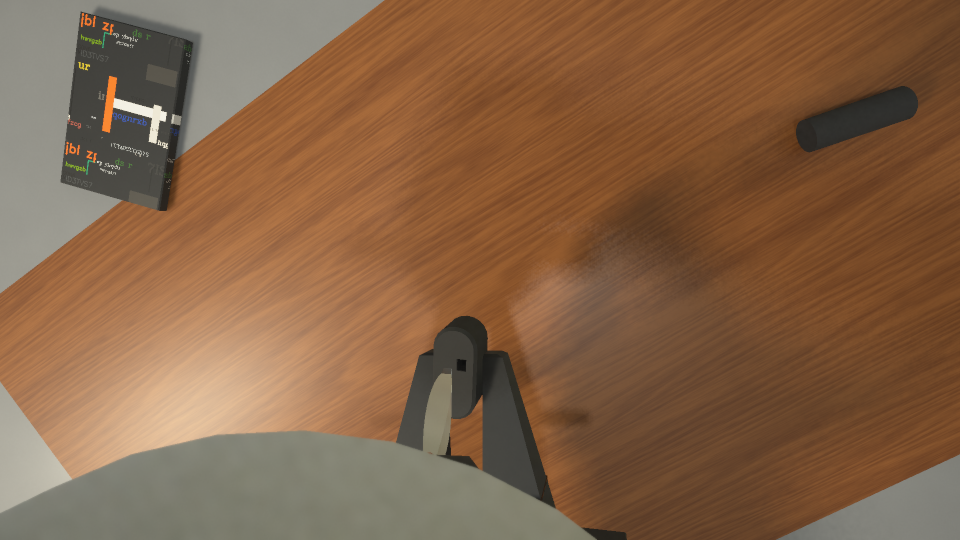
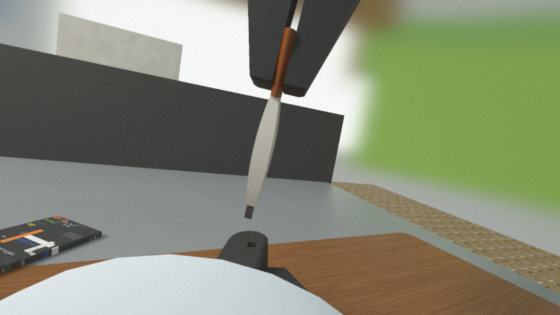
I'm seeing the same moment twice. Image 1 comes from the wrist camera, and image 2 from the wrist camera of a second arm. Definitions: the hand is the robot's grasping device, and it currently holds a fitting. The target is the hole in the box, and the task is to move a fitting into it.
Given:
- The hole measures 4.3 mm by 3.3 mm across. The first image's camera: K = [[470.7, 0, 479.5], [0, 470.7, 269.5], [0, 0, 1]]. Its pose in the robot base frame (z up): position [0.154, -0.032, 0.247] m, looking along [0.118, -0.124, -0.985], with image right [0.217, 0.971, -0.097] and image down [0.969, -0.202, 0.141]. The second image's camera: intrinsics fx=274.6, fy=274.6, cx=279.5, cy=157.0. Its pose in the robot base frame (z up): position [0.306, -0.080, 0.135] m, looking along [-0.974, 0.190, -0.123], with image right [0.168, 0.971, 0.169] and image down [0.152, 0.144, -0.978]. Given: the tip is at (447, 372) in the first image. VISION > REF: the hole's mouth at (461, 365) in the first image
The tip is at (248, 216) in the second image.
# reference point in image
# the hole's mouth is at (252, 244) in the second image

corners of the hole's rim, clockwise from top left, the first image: (457, 359), (466, 360), (465, 371), (456, 370)
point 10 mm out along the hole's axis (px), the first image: (452, 376)
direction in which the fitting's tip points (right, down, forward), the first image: [0.03, -0.27, 0.96]
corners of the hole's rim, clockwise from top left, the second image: (249, 241), (257, 242), (255, 247), (246, 246)
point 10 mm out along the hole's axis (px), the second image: (251, 219)
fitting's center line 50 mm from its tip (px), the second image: (277, 87)
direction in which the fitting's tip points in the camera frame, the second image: [-0.23, 0.94, 0.25]
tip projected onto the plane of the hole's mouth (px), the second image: (248, 242)
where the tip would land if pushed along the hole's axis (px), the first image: (457, 361)

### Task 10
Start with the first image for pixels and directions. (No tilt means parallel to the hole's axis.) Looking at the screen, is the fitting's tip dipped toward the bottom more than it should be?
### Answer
No

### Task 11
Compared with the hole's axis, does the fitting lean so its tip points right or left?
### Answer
left

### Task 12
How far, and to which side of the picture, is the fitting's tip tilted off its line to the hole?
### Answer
13° to the left

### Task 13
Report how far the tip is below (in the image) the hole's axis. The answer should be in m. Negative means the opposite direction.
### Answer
-0.0013

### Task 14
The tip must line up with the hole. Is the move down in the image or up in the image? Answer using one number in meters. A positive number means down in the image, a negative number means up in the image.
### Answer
+0.0013

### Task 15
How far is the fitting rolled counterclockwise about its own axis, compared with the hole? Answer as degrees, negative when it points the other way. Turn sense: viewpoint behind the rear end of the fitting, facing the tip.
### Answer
0

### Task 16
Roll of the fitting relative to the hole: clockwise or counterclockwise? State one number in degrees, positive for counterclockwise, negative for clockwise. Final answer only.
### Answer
0

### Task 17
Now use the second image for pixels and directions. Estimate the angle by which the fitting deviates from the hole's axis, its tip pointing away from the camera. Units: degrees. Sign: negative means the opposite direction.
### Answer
+8

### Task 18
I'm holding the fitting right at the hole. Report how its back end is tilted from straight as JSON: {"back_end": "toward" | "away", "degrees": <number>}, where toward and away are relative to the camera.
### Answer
{"back_end": "toward", "degrees": 8}

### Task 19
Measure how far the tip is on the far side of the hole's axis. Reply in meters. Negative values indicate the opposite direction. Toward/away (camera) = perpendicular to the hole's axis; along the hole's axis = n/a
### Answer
+0.0016

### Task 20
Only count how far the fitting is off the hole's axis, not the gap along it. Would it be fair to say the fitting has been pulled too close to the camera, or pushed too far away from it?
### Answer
pushed
